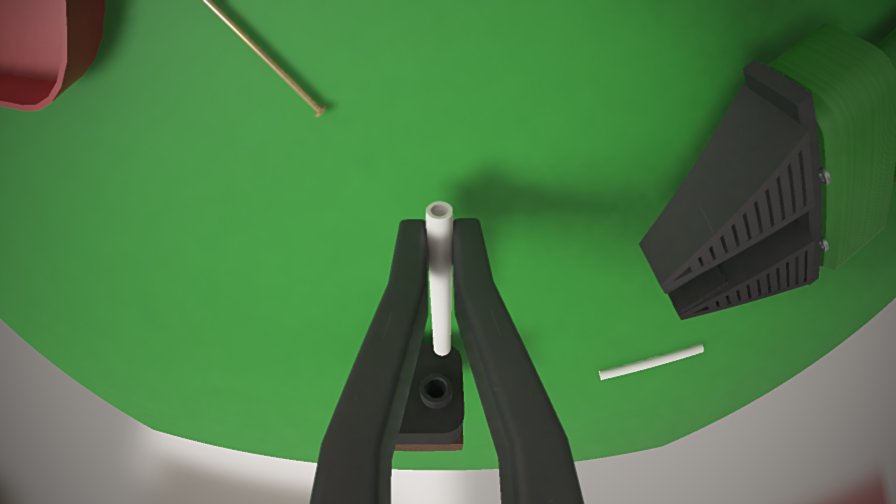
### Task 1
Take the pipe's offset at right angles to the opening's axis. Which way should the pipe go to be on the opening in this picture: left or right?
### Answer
left
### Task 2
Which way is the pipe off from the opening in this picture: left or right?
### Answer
right
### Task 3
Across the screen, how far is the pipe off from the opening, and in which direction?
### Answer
3.9 mm to the right
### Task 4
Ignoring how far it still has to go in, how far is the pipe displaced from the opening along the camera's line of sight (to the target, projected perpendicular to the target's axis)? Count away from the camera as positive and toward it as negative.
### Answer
+15.0 mm
